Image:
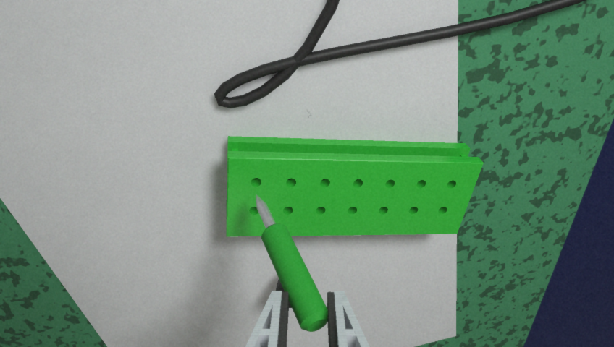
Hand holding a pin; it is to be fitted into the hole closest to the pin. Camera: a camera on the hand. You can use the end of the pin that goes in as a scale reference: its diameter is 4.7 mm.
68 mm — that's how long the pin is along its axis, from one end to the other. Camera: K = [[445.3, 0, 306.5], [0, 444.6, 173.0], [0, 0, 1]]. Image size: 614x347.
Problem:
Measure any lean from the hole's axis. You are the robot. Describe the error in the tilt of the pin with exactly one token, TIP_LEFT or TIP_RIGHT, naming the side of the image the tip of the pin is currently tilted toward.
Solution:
TIP_LEFT

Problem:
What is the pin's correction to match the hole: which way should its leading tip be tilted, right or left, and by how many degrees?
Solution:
Right, 14 degrees

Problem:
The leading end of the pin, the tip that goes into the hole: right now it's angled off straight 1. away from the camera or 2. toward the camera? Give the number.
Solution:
2
